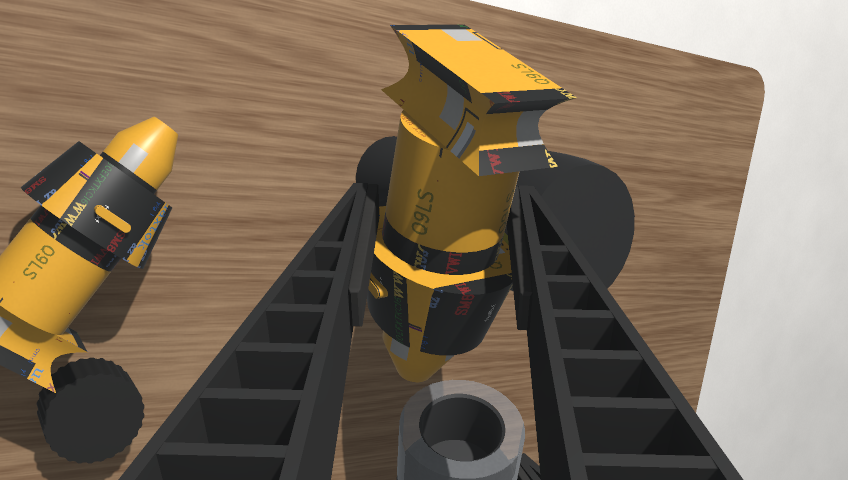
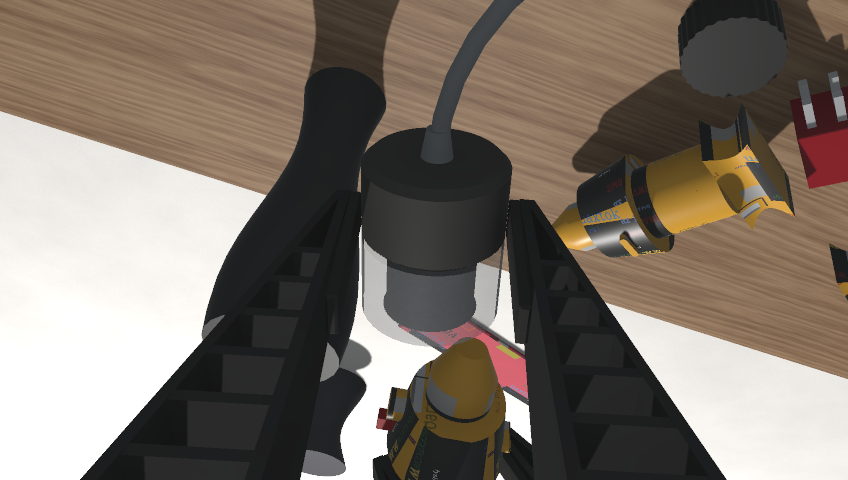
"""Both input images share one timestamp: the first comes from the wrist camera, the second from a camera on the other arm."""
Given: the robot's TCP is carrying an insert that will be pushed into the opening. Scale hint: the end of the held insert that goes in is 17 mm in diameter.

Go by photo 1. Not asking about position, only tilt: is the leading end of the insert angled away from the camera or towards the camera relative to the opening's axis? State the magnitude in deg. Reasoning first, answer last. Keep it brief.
If it were straight, the insert would be seen about 44° from end-on
It's seen about 50° from end-on
Its tail end leans 50 - 44 = 6° away from the camera, so its leading end points towards the camera
So: 6 deg towards

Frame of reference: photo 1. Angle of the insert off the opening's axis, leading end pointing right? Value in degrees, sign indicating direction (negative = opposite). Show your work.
Leading end at [414, 370]
50 mm back along its center line: [454, 175]
If it were straight, that would be at [425, 184]
The difference has a component of 26.9 px right
At about 5.21 px/mm, that's 26.9 / 5.21 = 5.2 mm
Its tail end leans asin(5.2 / 50) = 6° that way, so its leading end points left
So: -6
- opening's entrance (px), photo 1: [462, 426]
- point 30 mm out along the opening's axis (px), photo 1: [473, 334]
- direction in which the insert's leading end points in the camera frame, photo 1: [-0.16, 0.84, 0.52]
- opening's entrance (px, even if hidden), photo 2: [429, 302]
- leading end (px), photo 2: [472, 348]
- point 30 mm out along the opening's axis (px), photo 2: [424, 400]
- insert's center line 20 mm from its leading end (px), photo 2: [455, 405]
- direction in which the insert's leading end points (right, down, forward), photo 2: [0.17, -0.81, -0.56]
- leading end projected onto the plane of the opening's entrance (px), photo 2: [477, 288]
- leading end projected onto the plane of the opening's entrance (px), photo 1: [411, 422]
